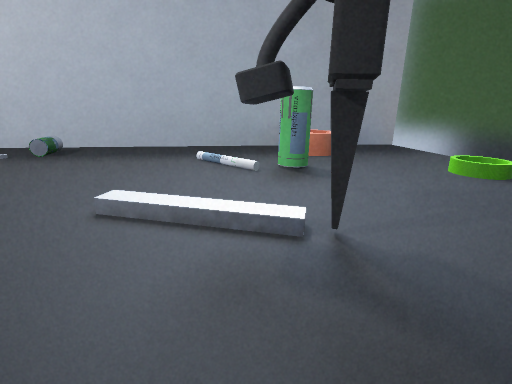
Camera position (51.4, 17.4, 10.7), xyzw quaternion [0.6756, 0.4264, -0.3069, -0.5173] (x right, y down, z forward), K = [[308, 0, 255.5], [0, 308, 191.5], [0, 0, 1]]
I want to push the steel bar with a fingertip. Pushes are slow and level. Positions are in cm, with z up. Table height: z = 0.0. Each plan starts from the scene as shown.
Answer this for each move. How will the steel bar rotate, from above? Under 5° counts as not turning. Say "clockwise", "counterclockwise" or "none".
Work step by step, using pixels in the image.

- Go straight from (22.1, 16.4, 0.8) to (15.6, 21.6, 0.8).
Center of mass: (198, 210)
Path: (95, 214) to (146, 190)
Looking along the push, its line passes 8.4 cm left of the center of mass.
Pushing on the left turns it clockwise.
Answer: clockwise

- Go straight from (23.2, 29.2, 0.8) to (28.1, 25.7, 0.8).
Center of mass: (198, 210)
Path: (233, 201) to (217, 222)
Looking along the push, its line passes 2.5 cm left of the center of mass.
Pushing on the left turns it clockwise.
Answer: clockwise

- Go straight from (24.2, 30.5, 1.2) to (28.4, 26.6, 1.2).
Center of mass: (198, 210)
Path: (249, 198) to (228, 217)
Looking along the push, its line passes 3.7 cm left of the center of mass.
Pushing on the left turns it clockwise.
Answer: clockwise

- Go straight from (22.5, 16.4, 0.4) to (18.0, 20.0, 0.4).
Center of mass: (198, 210)
Path: (95, 219) to (133, 200)
Looking along the push, its line passes 8.2 cm left of the center of mass.
Pushing on the left turns it clockwise.
Answer: clockwise

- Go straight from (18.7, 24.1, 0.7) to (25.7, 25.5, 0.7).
Center of mass: (198, 210)
Path: (174, 196) to (206, 214)
Looking along the push, its line passes 0.3 cm left of the center of mass.
That leaves almost no lever to turn it.
Answer: none

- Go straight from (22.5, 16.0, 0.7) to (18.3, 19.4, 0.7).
Center of mass: (198, 210)
Path: (90, 216) to (128, 199)
Looking along the push, its line passes 8.4 cm left of the center of mass.
Pushing on the left turns it clockwise.
Answer: clockwise
